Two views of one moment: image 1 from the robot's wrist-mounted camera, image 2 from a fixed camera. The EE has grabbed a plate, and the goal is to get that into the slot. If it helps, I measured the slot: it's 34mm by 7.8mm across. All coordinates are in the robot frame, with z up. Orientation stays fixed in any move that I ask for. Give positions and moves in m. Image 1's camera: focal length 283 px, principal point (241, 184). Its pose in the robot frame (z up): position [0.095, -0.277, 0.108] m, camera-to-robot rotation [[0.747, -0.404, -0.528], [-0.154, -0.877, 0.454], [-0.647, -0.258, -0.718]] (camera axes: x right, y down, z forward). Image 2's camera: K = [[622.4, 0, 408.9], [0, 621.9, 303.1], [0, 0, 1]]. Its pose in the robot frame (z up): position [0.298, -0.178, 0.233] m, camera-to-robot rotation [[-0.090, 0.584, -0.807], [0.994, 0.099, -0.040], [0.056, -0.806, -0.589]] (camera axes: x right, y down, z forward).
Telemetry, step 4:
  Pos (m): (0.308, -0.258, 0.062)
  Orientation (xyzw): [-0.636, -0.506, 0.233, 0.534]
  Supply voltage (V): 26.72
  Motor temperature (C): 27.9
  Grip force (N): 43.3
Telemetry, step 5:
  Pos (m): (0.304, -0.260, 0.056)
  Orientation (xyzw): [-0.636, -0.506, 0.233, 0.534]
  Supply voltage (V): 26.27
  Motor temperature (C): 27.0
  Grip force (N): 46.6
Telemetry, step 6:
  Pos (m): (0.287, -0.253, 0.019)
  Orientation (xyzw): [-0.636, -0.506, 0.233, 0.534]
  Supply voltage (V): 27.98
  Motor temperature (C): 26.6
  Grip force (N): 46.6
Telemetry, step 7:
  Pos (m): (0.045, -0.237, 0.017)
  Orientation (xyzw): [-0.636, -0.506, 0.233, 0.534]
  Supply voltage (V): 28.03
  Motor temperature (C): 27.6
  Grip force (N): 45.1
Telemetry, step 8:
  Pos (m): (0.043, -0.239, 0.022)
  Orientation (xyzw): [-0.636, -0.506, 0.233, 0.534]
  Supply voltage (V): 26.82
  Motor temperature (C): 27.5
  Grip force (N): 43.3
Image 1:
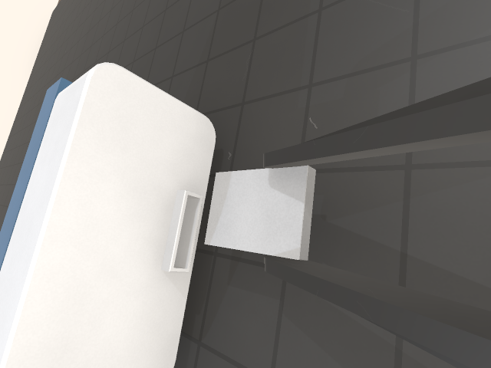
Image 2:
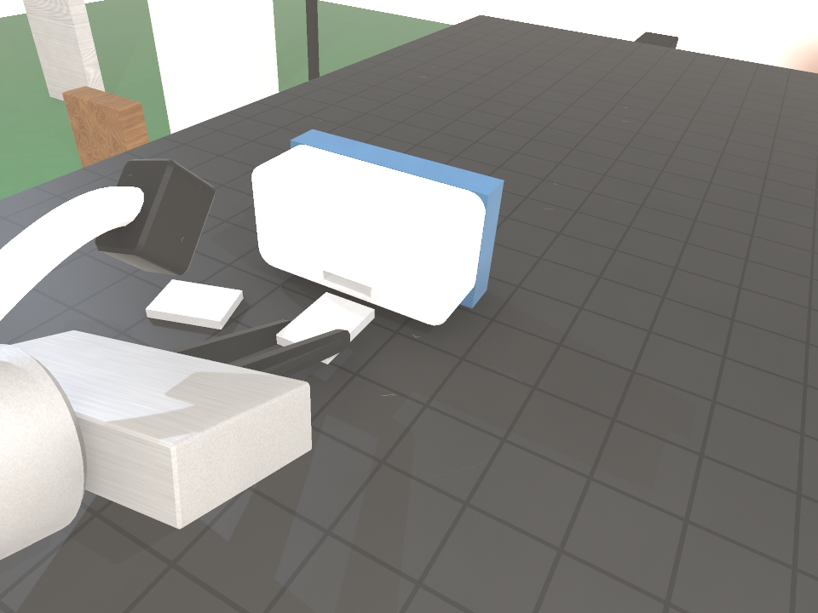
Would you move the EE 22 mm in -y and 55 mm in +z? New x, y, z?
(0.043, -0.261, 0.077)
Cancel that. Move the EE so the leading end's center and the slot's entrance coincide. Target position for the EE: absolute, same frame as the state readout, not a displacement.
(0.025, -0.244, 0.024)
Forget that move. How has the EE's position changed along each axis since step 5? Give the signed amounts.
(-0.261, 0.021, -0.034)
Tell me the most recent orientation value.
[-0.636, -0.506, 0.233, 0.534]
